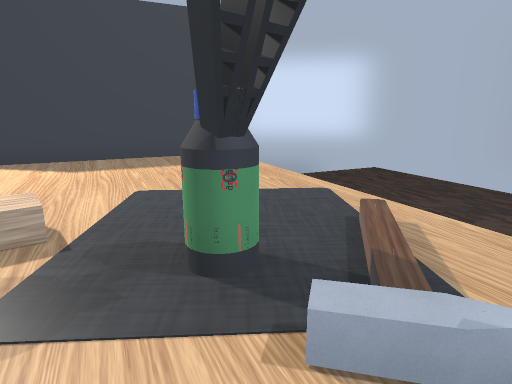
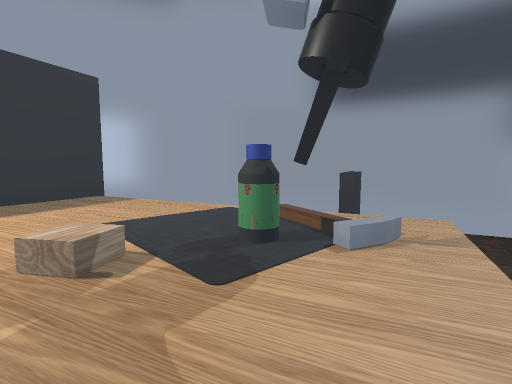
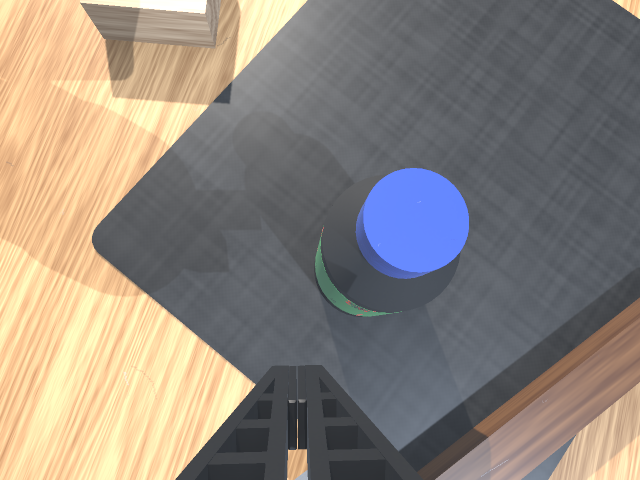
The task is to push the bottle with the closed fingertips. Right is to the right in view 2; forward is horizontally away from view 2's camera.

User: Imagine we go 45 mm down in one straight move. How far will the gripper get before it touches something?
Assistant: All the way
